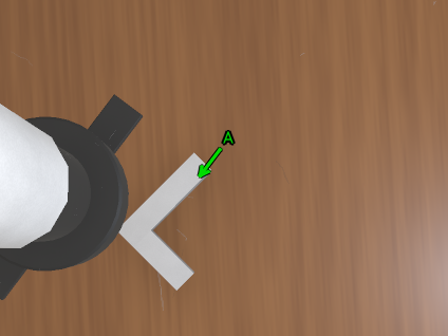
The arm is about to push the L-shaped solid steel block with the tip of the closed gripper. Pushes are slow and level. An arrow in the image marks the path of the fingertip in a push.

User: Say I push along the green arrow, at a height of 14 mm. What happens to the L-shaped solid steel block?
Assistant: It slides along with almost no turn.
